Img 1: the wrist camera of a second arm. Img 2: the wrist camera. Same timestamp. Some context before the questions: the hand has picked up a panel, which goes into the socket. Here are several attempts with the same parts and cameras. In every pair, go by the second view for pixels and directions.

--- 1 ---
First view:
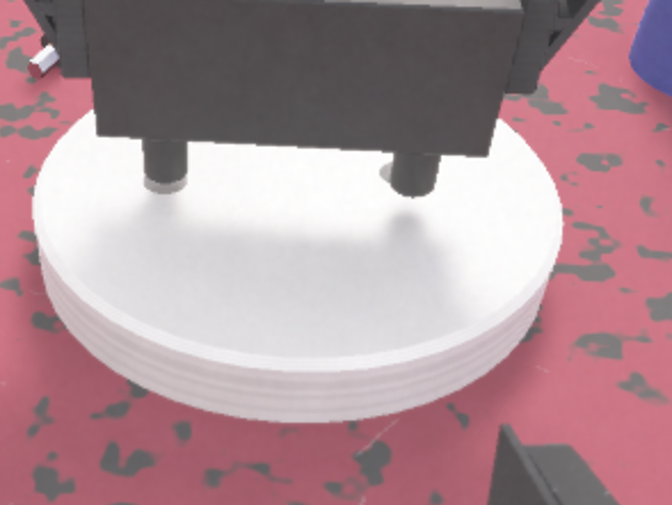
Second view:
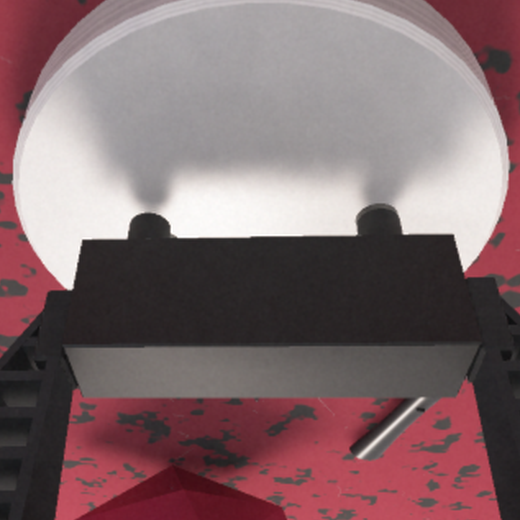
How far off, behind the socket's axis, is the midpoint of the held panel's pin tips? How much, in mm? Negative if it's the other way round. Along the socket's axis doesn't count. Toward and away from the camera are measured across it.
-6.3
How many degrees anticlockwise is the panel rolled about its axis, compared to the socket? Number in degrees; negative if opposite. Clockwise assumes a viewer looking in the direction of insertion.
-9.1
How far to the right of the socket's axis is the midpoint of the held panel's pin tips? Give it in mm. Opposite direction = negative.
-0.7
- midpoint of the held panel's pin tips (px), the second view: (262, 223)

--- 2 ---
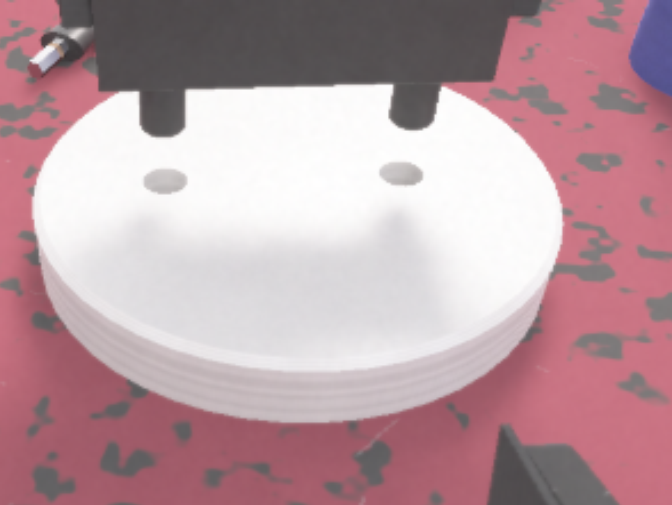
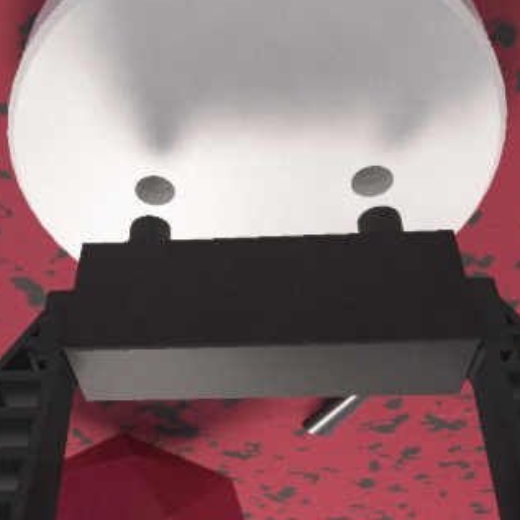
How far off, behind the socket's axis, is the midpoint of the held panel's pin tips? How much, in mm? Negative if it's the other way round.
0.0
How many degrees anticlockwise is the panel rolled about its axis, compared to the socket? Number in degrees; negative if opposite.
0.0
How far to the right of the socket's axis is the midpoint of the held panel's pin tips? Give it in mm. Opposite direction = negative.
0.0
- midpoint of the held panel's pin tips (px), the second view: (263, 223)

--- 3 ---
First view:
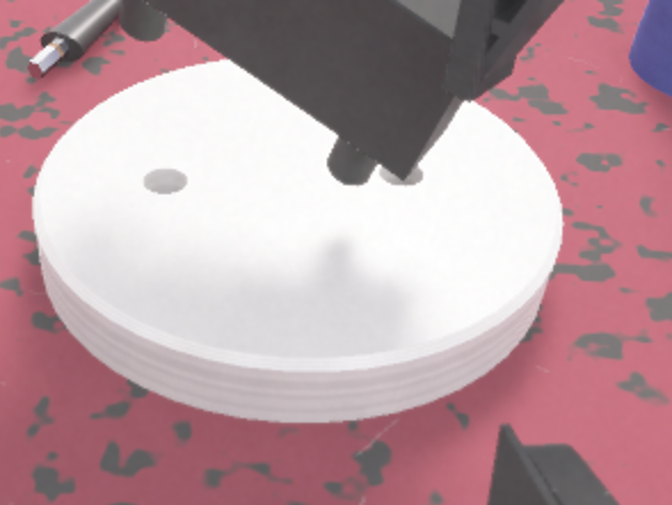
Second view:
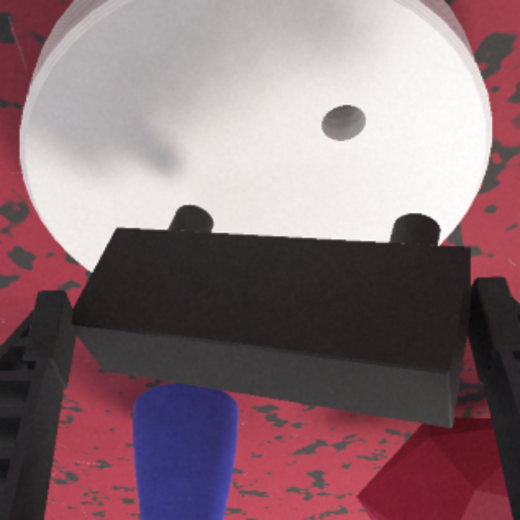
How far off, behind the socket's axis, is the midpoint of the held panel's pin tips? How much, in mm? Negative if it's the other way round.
-5.2
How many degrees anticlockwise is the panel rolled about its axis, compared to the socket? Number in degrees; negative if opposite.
-34.3
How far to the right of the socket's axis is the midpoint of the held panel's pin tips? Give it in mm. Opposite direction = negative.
6.2
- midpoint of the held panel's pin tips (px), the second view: (298, 221)

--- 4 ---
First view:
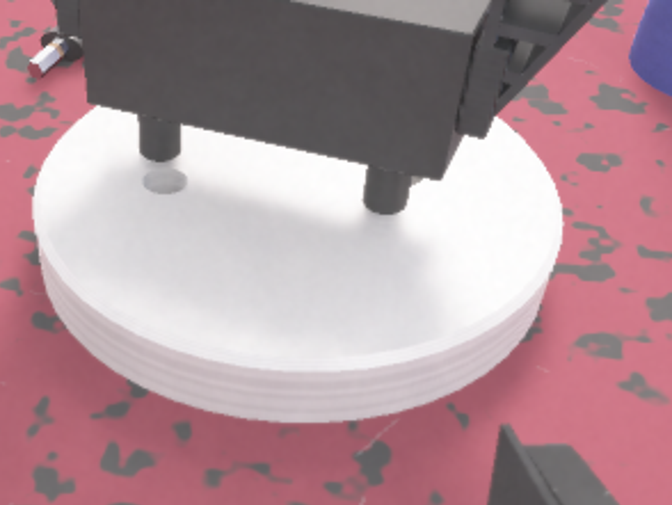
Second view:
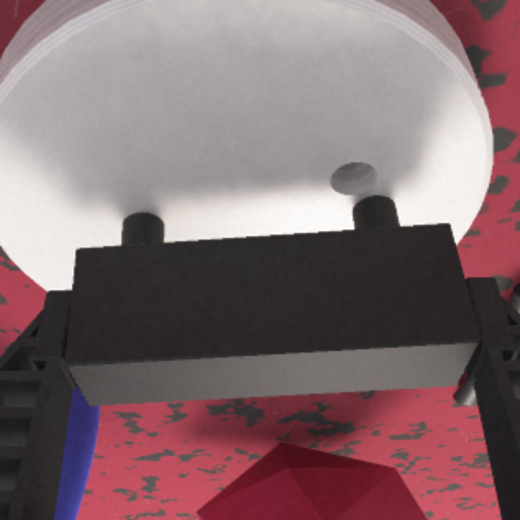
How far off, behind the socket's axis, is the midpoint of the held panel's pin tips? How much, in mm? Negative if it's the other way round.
-2.2
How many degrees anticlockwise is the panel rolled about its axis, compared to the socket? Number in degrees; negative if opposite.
-25.8
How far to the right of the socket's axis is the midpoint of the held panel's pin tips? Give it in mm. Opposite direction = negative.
2.2
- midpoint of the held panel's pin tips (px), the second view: (257, 215)

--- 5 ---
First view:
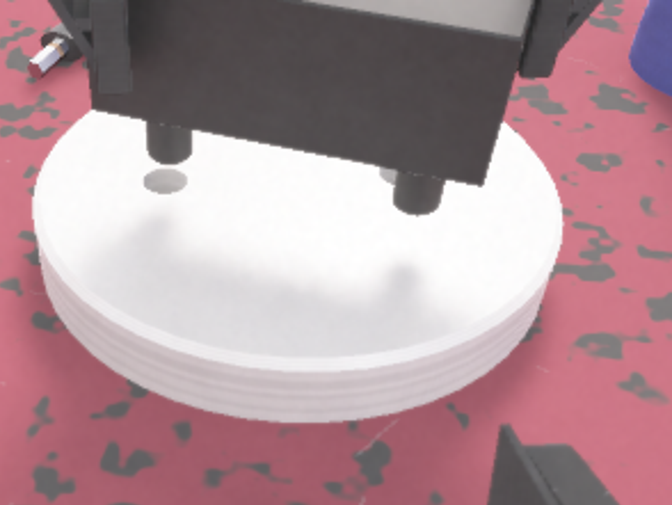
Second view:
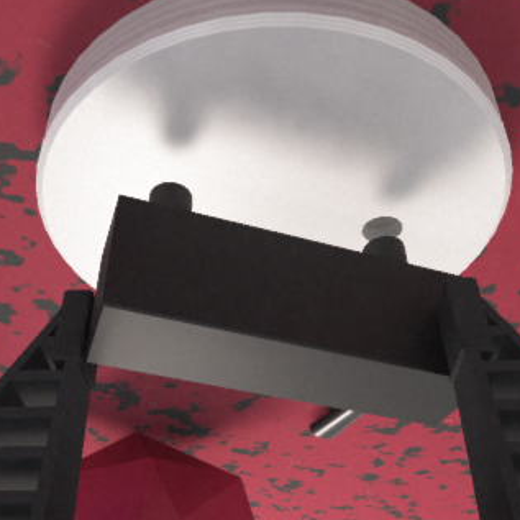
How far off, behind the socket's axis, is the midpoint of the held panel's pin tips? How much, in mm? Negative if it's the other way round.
-11.8
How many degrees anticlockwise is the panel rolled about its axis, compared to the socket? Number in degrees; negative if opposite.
-21.9
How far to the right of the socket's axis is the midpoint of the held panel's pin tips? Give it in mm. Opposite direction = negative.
0.8
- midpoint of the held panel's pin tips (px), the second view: (280, 222)
